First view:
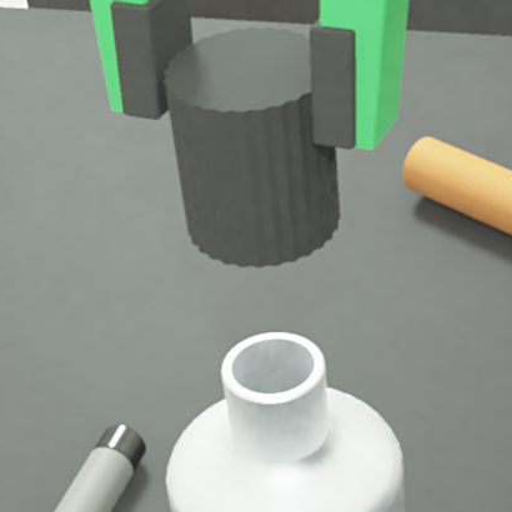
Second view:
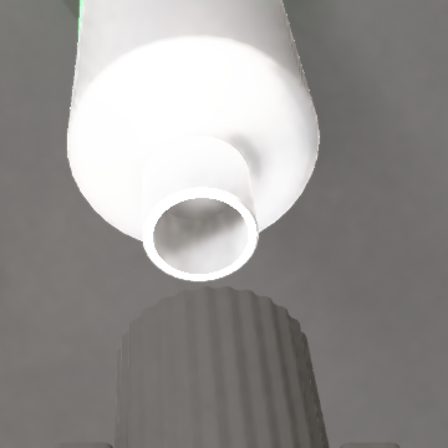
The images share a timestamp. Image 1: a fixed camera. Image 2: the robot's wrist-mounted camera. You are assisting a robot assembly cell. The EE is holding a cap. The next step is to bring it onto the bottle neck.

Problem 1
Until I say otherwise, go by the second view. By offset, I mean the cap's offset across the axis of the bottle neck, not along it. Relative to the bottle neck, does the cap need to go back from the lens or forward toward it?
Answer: Back from the lens, 2.9 mm.
